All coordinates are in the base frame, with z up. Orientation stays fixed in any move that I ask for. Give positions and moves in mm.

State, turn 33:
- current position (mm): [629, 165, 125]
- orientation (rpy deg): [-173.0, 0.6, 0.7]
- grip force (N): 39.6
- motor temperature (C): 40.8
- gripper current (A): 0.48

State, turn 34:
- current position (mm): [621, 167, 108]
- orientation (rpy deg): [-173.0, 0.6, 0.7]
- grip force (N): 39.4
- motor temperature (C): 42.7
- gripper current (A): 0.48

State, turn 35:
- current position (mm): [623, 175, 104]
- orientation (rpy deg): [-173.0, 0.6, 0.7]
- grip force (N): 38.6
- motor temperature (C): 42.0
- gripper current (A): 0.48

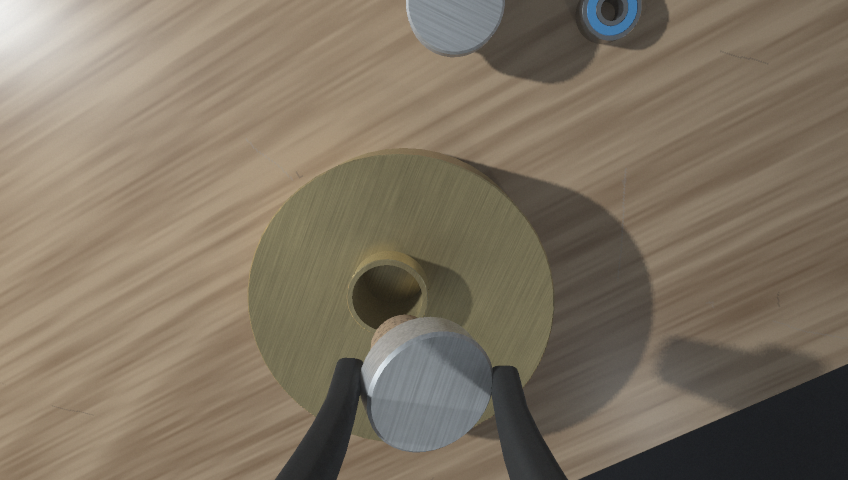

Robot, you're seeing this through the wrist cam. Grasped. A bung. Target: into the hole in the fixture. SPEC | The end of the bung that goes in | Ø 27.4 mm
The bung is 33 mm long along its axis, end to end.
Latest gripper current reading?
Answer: 0.48 A

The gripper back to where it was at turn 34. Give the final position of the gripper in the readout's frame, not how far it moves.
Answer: [621, 167, 108]

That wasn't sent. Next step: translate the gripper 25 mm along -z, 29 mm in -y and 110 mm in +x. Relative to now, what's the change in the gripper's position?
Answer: [110, -29, -25]
